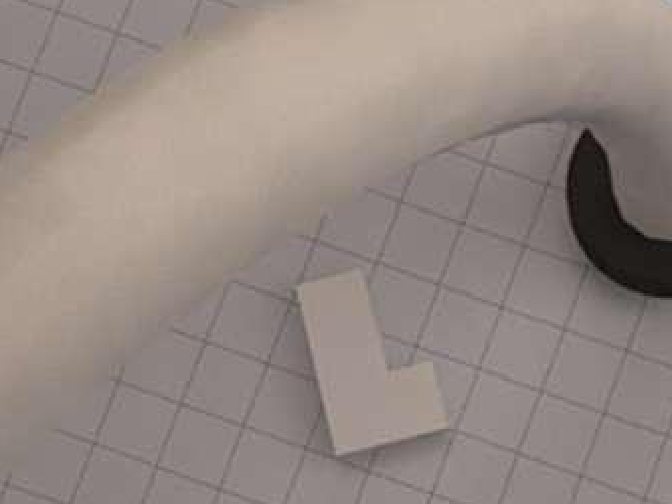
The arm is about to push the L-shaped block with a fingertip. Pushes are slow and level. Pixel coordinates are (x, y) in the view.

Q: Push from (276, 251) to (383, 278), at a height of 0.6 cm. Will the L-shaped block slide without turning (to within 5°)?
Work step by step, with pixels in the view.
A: In the view, it goes mostly right.
The center of mass is at (364, 371).
The push's line passes above the center of mass.
Pushing right, above the center of mass, turns it clockwise.
Answer: No.
